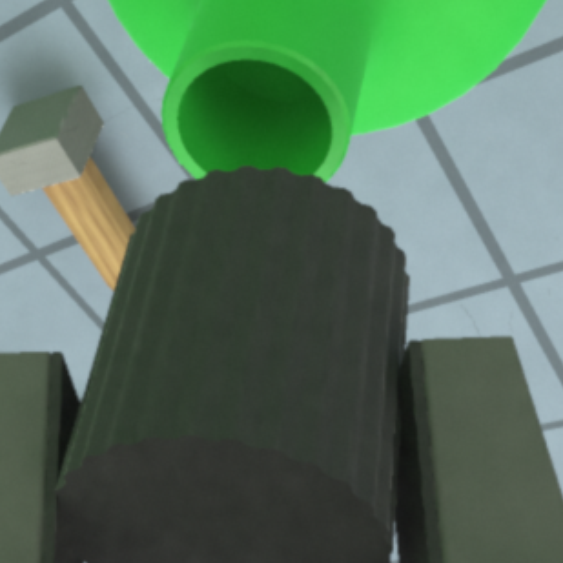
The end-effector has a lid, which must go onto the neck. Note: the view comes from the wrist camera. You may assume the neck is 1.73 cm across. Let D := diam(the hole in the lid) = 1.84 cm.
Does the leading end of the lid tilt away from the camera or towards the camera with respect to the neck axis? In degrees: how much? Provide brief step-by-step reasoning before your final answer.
If it were straight, the lid would be seen about 45° from end-on
It's seen about 44° from end-on
Its rear end leans 45 - 44 = 1° towards the camera, so its leading end points away from the camera
So: away, 1°

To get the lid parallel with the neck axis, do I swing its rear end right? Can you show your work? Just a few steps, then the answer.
Leading end at (264, 281)
20 mm back along its center line: (231, 471)
If it were straight, that would be at (214, 470)
The difference has a component of 15.6 px right
At about 13.65 px/mm, that's 15.6 / 13.65 = 1.1 mm
Its rear end leans asin(1.1 / 20) = 3° that way, so its leading end points left
So: no

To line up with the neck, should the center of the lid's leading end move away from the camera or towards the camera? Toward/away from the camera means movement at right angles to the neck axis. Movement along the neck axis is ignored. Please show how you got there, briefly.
Leading end at (264, 281), neck at (253, 129)
Gap along the axis ≈ 15.0 mm
Pushed straight on, it lands at (294, 167)
Its miss has a component of 25.9 px away from the camera
Scale that way ≈ 8.96 px/mm
Offset = 25.9 / 8.96 = 2.9 mm
So: towards
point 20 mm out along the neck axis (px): (206, 284)
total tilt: 3°
